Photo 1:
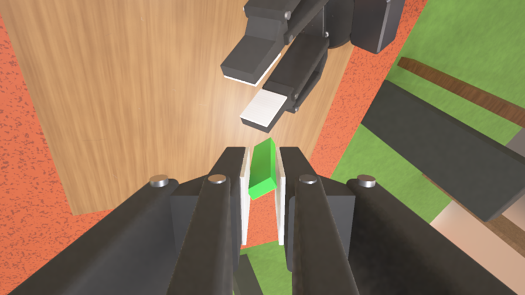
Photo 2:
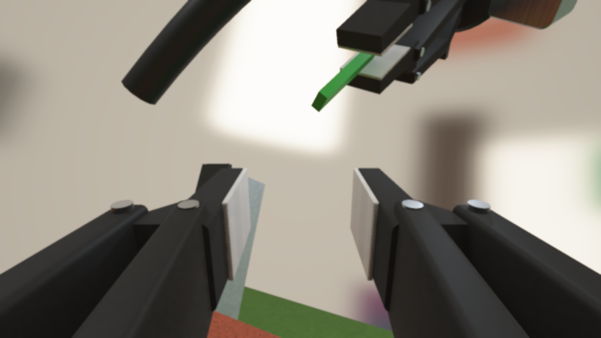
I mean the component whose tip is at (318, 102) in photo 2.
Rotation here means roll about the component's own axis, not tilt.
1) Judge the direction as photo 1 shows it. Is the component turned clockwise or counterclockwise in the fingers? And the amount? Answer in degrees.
32 degrees counterclockwise
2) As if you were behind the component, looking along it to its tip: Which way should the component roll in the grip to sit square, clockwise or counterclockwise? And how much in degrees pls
32 degrees clockwise
